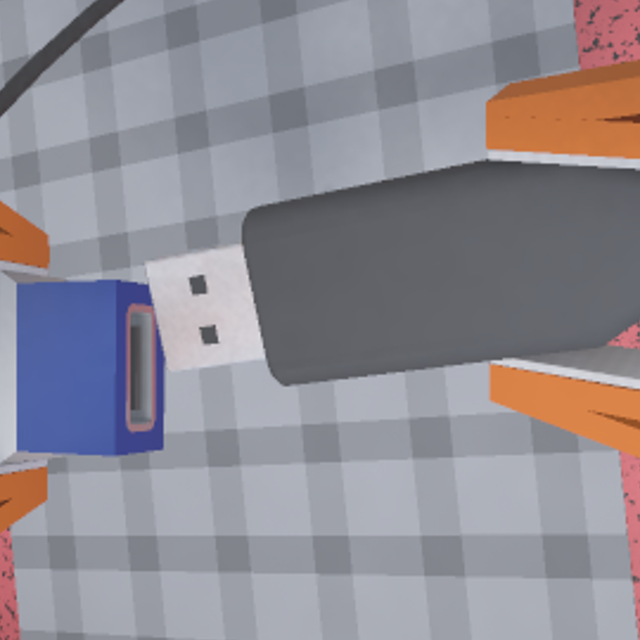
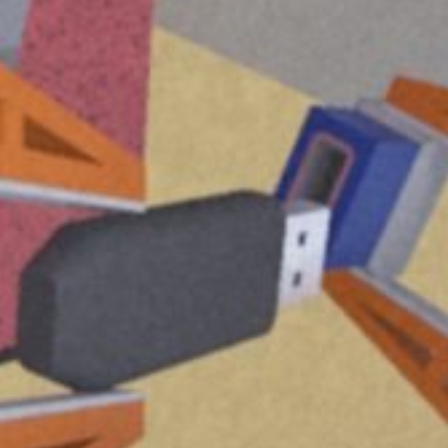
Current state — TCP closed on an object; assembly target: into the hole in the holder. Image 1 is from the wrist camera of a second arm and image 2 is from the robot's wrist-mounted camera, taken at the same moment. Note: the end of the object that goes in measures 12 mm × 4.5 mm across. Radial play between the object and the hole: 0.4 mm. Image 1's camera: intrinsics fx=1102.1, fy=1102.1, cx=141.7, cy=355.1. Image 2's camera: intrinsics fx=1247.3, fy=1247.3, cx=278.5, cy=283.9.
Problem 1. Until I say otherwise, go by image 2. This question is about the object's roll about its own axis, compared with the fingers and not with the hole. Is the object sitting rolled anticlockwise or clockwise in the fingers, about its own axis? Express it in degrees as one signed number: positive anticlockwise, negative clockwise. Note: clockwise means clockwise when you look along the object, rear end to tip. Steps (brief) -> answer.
Across its tip, its midline runs from (305, 291) to (316, 203)
Square in the fingers, that would run from (315, 292) to (305, 202)
So it's rolled about 16° clockwise
Answer: -16
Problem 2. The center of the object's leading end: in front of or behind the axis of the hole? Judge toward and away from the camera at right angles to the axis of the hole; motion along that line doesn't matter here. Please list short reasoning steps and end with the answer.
Image 2: tip at (310, 247), hole at (316, 187)
Image 1: tip at (163, 314), hole at (140, 367)
Let g be the gap along the axis, d the offset away from image 2's camera, and s the offset downward in image 2
s ≈ 7.9 mm
In image 2 it looks 0.7 mm out along the axis: 0.52 g + 0.85 d - 0.04 s = 0.7
In image 1 it looks 2.4 mm out along the axis: 0.88 g + 0.41 d - 0.23 s = 2.4
Solving: g = 5.9 mm, d = -2.4 mm
Answer: in front
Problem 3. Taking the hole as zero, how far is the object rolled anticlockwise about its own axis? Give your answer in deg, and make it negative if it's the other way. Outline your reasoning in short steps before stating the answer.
Across its tip, its midline runs from (305, 291) to (316, 203)
Matched to the hole, that would run from (296, 287) to (325, 207)
So it's rolled about 14° anticlockwise
Answer: 14
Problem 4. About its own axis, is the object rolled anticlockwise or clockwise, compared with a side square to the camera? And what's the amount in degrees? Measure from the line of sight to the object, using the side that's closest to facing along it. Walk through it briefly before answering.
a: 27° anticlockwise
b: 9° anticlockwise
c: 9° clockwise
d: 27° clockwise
Across its tip, its midline runs from (305, 291) to (316, 203)
Square to the camera, that would run from (322, 292) to (298, 203)
So it's rolled about 27° clockwise
Answer: d
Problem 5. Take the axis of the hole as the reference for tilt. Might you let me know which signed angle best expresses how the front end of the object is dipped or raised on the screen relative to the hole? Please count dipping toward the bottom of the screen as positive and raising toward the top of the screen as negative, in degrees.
-6°
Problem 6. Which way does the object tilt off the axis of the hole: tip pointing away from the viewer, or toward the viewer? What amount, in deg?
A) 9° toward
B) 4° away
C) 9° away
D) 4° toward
D
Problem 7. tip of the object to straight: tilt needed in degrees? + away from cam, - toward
+4°
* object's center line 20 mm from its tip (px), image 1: (344, 284)
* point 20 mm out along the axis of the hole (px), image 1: (308, 368)
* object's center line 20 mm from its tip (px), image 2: (214, 273)
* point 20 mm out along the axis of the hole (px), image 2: (231, 187)
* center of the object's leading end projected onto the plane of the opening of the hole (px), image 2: (333, 246)
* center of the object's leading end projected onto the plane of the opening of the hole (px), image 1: (115, 315)
